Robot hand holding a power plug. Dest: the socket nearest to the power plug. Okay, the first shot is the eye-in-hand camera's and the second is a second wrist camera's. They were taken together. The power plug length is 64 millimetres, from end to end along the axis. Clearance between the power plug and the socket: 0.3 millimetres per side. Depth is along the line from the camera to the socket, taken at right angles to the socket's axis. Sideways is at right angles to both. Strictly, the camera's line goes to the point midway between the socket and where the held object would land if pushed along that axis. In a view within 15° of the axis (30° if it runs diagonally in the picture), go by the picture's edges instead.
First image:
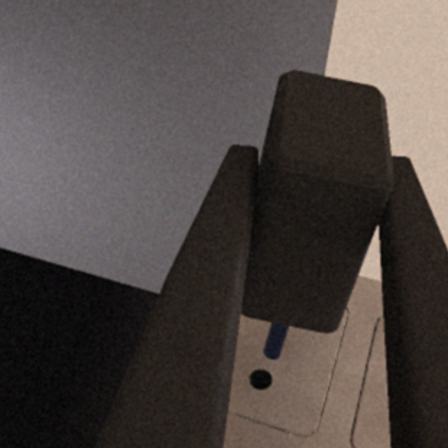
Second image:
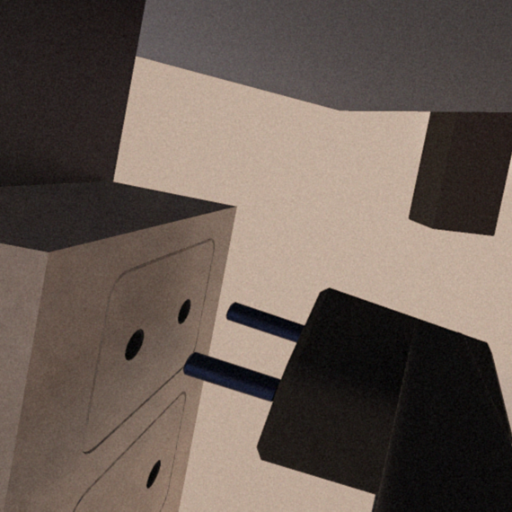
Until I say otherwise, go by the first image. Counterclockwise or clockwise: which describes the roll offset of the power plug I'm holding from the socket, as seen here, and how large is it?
Counterclockwise, 13°.

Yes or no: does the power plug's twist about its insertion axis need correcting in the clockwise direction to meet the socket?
Yes

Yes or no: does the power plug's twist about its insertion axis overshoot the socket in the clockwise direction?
No

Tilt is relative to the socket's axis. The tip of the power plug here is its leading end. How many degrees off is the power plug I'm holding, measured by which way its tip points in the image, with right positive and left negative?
-9°

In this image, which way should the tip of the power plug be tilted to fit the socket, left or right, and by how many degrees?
Right, 9 degrees

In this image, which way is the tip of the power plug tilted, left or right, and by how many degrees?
Left, 9 degrees

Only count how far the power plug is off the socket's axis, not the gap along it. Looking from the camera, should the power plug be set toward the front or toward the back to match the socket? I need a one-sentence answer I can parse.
It should be set toward the front.

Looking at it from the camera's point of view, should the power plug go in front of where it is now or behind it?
front
